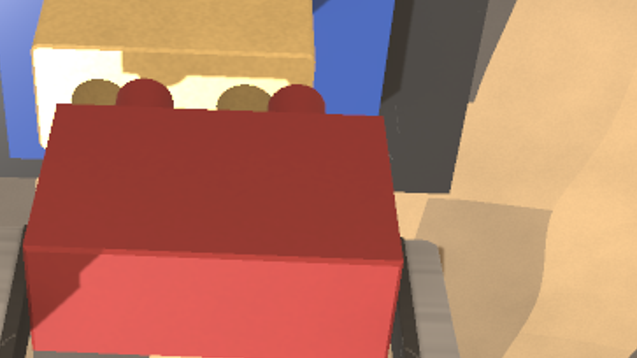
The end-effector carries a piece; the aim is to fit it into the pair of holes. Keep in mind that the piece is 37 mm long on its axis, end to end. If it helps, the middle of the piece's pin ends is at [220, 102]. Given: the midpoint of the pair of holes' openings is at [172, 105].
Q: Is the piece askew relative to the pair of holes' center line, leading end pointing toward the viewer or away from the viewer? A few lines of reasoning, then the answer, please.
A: Leading end at [220, 102]
30 mm back along its center line: [213, 262]
If it were straight, that would be at [213, 272]
The difference has a component of 10.6 px toward the viewer
At about 6.71 px/mm, that's 10.6 / 6.71 = 1.6 mm
Its back end leans asin(1.6 / 30) = 3° that way, so its leading end points away from the viewer
Answer: away
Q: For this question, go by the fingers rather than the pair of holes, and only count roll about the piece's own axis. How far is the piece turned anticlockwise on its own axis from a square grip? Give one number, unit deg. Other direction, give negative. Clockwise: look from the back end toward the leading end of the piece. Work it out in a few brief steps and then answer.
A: Across its leading end, its midline runs from [117, 98] to [324, 106]
Square in the fingers, that would run from [117, 98] to [324, 106]
So it's rolled about 0°
Answer: 0
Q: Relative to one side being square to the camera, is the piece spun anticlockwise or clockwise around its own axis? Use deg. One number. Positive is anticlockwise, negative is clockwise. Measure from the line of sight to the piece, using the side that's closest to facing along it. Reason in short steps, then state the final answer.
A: Across its leading end, its midline runs from [117, 98] to [324, 106]
Square to the camera, that would run from [117, 97] to [324, 107]
So it's rolled about 1° anticlockwise
Answer: 1
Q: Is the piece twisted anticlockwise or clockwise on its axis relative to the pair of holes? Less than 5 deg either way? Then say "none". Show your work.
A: Across its leading end, its midline runs from [117, 98] to [324, 106]
Matched to the pair of holes, that would run from [117, 98] to [324, 106]
So it's rolled about 0°
Answer: none
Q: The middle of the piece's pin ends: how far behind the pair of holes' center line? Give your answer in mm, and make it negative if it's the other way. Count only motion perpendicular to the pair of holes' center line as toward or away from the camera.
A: -4.4
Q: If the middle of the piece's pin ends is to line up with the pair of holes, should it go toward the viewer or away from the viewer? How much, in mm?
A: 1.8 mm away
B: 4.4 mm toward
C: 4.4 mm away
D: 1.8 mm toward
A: C
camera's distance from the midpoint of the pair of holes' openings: 15.7 cm
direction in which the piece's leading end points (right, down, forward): [0.04, -0.61, 0.79]
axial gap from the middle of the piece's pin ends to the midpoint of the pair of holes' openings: 4.6 mm
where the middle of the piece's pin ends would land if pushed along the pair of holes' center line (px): [221, 81]
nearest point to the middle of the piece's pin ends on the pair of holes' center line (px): [170, 126]
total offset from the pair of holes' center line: 7.5 mm
